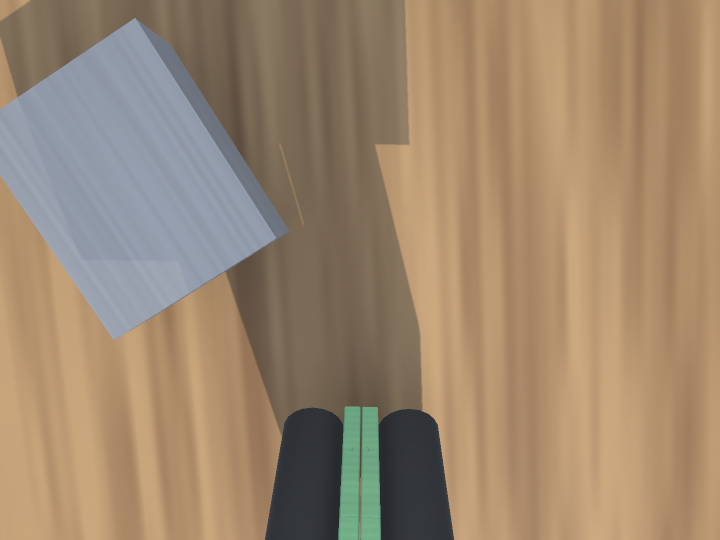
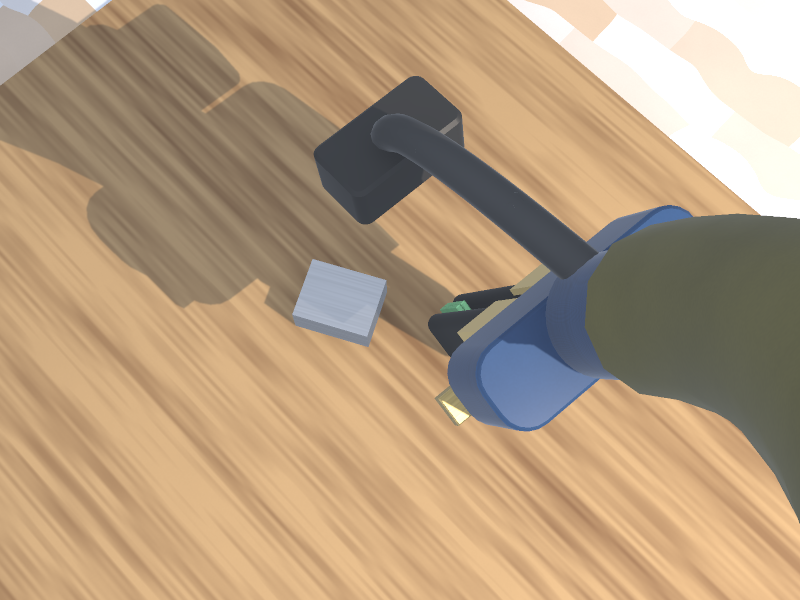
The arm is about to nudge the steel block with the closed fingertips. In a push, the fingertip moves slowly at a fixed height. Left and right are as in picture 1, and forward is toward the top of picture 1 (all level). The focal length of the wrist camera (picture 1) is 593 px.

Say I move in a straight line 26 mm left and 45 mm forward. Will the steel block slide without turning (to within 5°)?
No

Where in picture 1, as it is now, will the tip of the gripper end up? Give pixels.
[190, 180]

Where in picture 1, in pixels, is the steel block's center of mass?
[144, 185]
